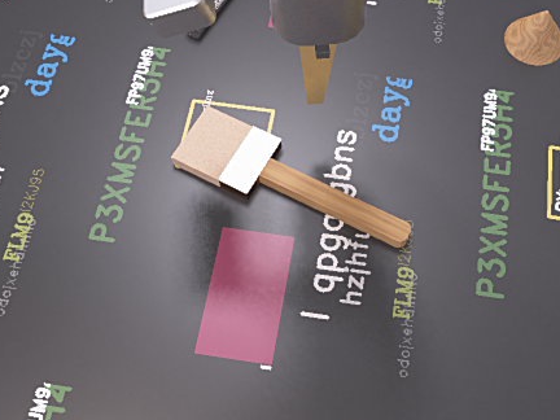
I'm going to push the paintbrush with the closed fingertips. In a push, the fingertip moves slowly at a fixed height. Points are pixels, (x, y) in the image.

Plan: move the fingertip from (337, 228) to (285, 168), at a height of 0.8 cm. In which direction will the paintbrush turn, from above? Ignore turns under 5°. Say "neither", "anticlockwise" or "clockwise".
anticlockwise
